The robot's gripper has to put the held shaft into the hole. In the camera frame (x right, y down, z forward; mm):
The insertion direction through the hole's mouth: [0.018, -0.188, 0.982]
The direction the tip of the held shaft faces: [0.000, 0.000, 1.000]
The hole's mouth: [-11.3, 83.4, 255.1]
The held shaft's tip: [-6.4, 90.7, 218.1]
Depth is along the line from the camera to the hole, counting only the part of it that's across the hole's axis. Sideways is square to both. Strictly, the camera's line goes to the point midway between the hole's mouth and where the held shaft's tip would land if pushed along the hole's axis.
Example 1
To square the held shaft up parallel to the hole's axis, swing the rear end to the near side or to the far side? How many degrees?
11 deg to the far side

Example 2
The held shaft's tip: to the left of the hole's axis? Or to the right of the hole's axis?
Right

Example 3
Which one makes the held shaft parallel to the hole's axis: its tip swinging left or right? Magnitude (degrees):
0 deg
